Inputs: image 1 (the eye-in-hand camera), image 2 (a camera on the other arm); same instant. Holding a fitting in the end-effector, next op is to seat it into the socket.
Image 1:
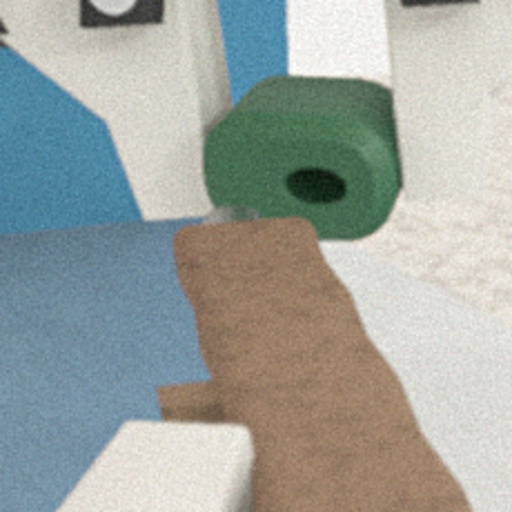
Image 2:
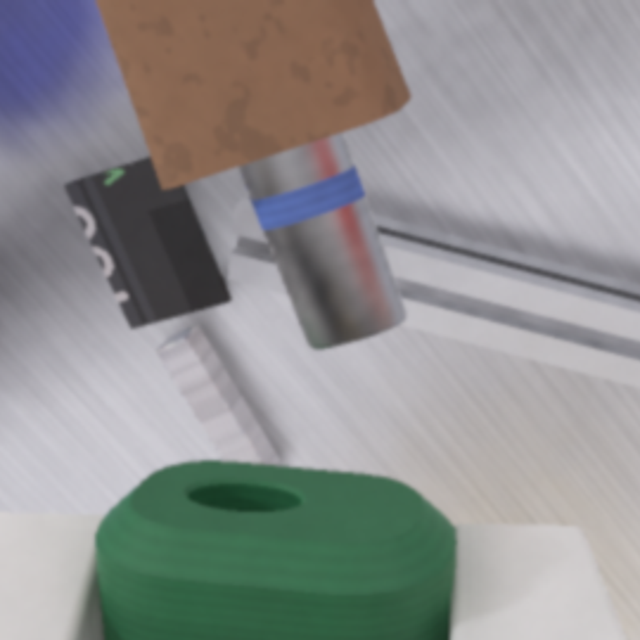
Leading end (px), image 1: (232, 220)
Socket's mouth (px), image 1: (315, 187)
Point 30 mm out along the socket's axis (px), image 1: (236, 314)
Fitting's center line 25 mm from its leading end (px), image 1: (279, 330)
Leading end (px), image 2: (358, 333)
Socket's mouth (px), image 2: (244, 494)
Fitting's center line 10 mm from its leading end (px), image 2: (278, 118)
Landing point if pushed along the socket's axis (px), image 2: (356, 501)
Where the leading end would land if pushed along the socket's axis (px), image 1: (254, 189)
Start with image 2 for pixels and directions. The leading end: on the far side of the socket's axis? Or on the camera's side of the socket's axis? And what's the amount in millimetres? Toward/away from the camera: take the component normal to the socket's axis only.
0.8 mm to the camera's side
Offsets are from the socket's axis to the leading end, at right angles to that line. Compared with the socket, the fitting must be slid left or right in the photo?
Left
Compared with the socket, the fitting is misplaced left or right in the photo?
Right
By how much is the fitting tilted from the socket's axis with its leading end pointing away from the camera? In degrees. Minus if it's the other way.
-4
